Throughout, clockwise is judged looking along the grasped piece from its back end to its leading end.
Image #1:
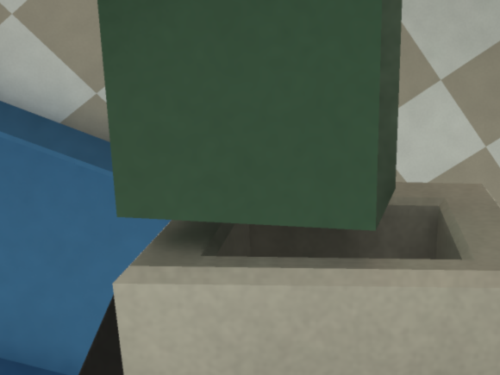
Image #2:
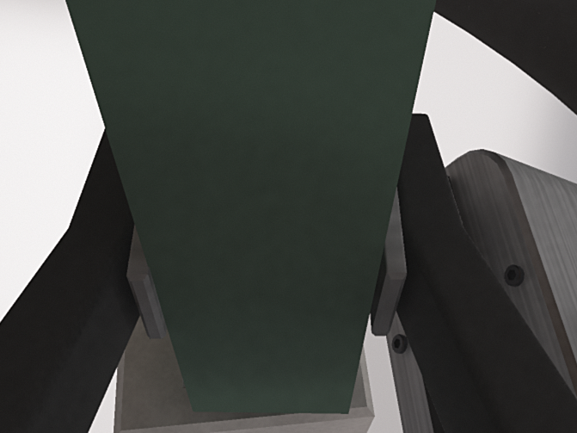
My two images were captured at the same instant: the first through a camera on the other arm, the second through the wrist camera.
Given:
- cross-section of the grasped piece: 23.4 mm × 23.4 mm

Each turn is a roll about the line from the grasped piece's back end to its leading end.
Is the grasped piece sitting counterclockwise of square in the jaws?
No
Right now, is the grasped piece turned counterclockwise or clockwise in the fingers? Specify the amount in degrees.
2° clockwise
